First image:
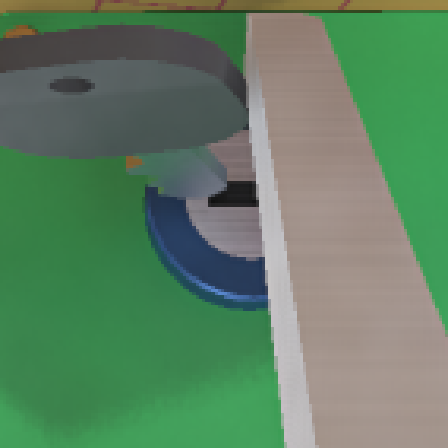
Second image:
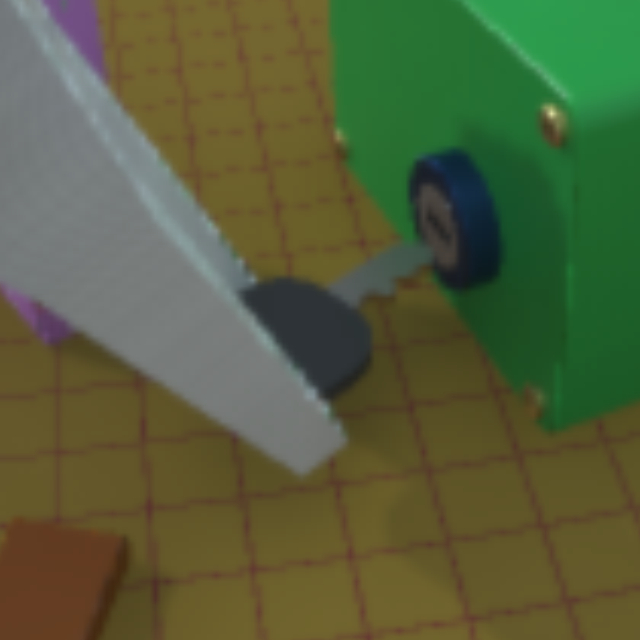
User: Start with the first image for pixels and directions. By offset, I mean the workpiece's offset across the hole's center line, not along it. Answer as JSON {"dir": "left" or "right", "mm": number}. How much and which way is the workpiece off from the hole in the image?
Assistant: {"dir": "left", "mm": 6}
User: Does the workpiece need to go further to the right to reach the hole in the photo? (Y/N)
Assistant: Y
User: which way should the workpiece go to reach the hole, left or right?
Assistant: right
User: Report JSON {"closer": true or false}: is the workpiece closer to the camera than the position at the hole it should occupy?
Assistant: {"closer": true}
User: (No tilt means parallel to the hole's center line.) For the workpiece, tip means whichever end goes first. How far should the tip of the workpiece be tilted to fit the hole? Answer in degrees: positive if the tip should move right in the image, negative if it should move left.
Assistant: -19°
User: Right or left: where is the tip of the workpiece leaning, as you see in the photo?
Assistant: right
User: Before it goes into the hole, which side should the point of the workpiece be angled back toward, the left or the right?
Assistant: It should be angled back toward the left.
